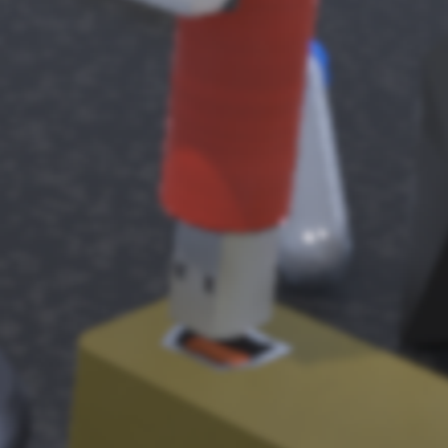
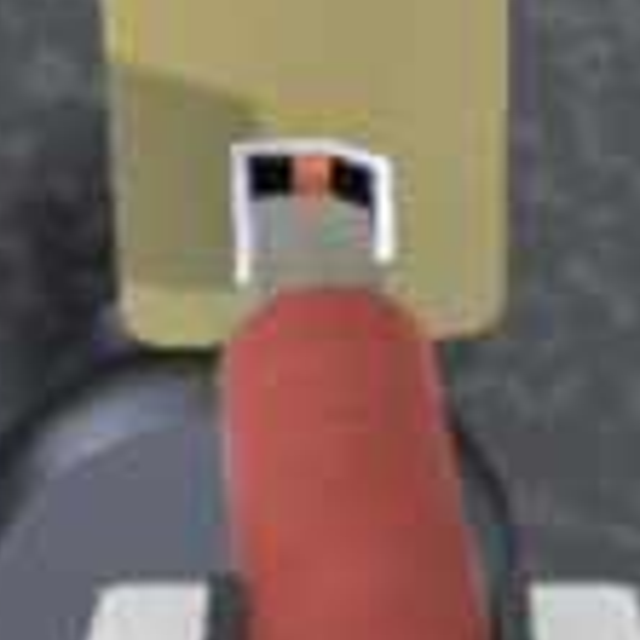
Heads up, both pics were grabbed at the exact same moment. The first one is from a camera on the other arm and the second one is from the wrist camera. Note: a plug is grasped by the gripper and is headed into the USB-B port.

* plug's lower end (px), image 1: [213, 318]
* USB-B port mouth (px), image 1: [220, 343]
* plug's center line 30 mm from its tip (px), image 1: [244, 31]
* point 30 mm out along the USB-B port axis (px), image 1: [259, 53]
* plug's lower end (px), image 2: [308, 249]
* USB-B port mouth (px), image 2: [312, 211]
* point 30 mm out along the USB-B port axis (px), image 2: [329, 534]
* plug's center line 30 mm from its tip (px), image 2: [354, 576]
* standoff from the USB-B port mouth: 2.1 mm
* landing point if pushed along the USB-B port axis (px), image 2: [307, 230]
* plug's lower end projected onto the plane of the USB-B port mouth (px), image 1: [211, 337]
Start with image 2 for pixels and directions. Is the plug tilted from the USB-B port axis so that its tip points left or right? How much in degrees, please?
left, 3°
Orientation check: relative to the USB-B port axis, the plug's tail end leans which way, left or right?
right
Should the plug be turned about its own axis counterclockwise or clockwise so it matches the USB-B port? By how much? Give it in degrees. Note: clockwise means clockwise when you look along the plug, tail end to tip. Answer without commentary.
counterclockwise, 1°
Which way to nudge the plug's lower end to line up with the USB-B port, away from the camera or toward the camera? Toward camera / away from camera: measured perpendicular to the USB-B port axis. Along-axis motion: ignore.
toward
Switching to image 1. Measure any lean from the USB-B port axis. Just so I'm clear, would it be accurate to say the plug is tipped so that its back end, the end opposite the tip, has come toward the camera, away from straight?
Yes
